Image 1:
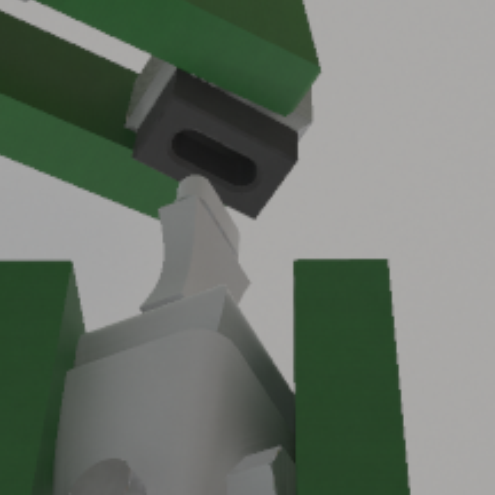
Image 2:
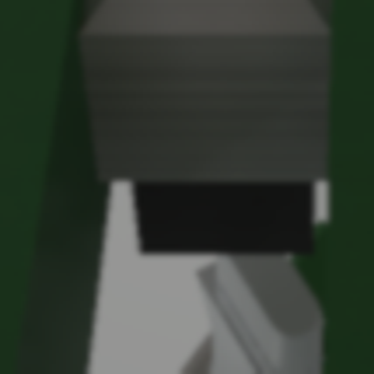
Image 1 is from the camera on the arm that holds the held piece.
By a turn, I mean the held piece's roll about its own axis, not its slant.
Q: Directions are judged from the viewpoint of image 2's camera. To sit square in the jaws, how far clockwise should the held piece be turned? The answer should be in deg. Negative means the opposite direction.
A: -25
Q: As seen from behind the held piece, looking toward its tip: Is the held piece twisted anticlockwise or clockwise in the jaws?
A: anticlockwise
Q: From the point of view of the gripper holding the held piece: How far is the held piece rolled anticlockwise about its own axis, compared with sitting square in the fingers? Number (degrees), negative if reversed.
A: 25
